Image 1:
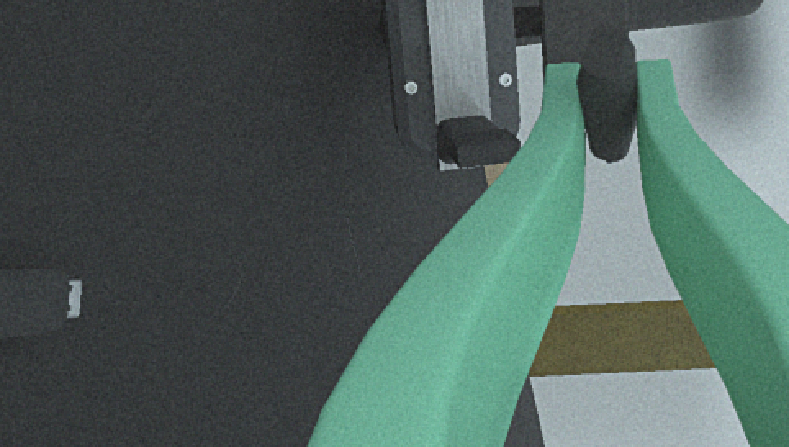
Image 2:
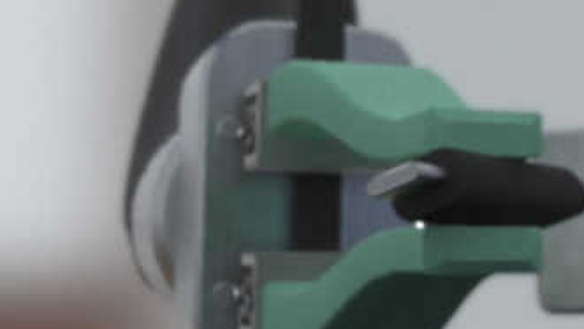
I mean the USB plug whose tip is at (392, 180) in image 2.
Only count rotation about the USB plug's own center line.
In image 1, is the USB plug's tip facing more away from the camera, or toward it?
away
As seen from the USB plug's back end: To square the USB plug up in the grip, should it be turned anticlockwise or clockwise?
anticlockwise
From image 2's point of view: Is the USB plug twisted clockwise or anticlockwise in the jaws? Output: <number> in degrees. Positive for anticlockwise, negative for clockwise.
19
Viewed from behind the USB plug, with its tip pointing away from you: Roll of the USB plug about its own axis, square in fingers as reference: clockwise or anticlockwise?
clockwise
